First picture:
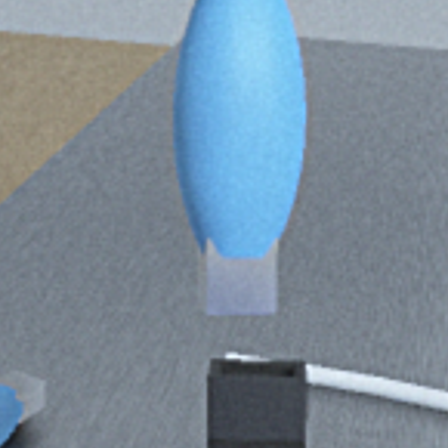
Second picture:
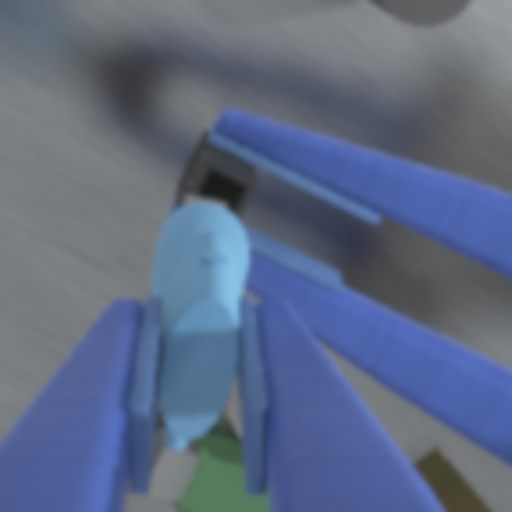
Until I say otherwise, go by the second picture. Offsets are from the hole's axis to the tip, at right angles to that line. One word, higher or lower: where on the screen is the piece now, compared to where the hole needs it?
lower
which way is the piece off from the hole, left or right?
left
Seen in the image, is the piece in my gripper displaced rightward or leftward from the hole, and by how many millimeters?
Leftward, 3.3 mm
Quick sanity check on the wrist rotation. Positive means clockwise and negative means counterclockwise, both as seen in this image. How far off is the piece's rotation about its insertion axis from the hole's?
-15°
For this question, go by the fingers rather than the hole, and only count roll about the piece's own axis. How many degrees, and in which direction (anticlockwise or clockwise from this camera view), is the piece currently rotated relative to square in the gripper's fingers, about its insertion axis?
11°, clockwise
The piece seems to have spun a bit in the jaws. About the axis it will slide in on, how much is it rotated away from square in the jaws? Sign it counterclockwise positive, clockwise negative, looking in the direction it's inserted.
-11°
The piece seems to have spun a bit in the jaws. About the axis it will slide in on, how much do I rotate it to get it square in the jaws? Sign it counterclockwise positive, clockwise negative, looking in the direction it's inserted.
11°
